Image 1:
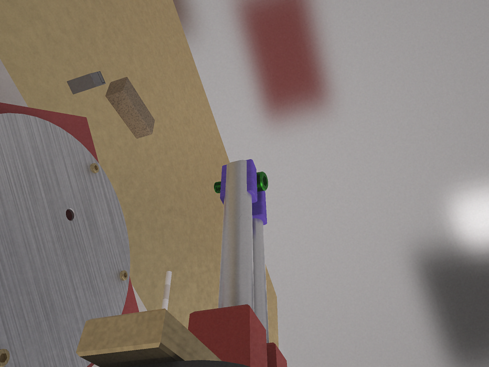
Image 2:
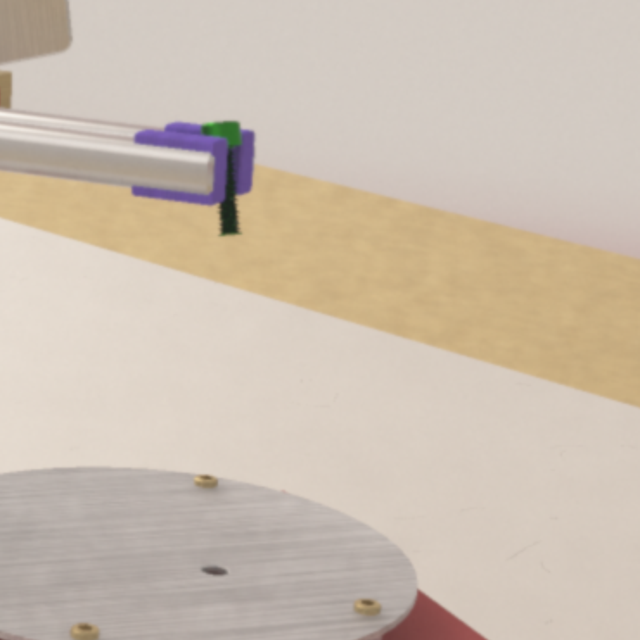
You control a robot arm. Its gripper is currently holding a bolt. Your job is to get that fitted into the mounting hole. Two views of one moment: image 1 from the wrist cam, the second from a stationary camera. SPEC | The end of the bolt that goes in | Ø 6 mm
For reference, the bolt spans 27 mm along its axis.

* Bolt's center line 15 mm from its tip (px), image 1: (243, 184)
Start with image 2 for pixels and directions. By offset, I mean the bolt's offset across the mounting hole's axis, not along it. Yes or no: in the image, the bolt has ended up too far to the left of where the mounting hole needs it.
Yes
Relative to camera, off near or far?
Near
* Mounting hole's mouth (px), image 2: (214, 569)
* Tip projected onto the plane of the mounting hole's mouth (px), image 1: (74, 223)
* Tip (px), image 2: (230, 235)
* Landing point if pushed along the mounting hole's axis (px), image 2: (197, 572)
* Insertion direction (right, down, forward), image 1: [-0.95, 0.24, 0.18]
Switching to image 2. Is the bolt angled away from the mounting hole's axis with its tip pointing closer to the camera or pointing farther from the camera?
Closer
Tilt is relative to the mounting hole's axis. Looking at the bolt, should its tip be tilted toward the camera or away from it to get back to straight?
away
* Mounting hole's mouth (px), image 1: (70, 214)
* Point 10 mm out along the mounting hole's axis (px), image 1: (86, 210)
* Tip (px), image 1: (216, 187)
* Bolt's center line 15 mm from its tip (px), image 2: (224, 171)
